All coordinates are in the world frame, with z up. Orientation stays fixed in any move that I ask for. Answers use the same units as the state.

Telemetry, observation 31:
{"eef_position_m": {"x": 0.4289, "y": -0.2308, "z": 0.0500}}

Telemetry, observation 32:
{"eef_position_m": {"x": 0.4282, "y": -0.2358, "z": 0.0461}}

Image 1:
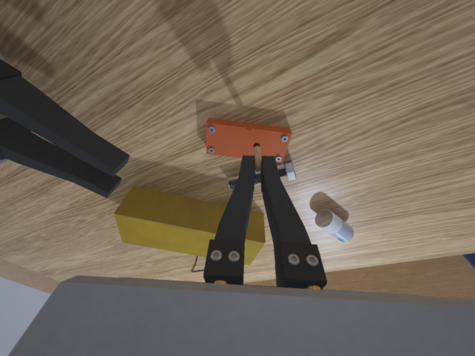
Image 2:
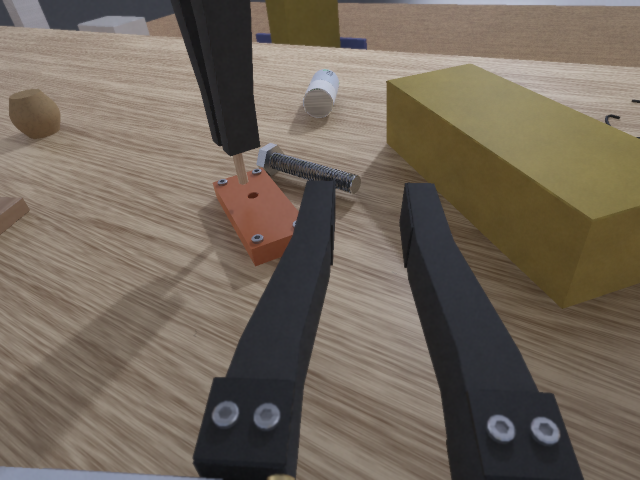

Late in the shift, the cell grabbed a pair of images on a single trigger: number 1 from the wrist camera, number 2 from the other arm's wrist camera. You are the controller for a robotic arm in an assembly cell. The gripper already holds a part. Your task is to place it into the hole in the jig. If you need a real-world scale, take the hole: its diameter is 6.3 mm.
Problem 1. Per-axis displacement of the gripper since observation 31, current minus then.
{"x": -0.0007, "y": -0.0050, "z": -0.0039}
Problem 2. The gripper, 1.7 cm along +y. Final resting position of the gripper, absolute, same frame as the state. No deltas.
{"x": 0.4282, "y": -0.2188, "z": 0.0461}
